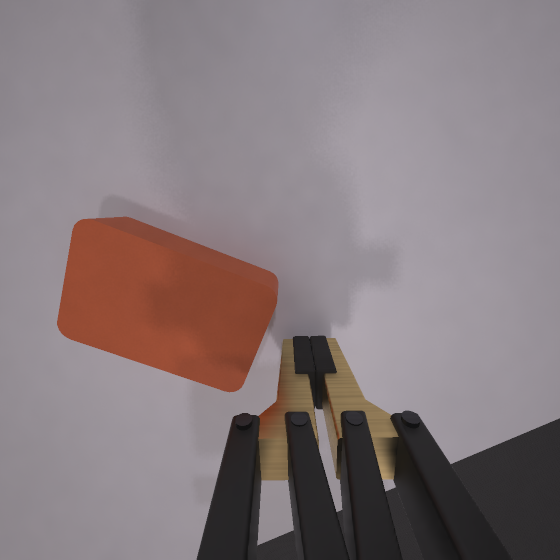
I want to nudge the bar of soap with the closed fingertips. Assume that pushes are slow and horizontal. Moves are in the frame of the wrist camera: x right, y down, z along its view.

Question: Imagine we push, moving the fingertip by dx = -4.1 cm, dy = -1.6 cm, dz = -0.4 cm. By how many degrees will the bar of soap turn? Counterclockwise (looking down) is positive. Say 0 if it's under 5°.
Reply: 0

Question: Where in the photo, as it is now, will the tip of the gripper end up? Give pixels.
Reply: (220, 320)
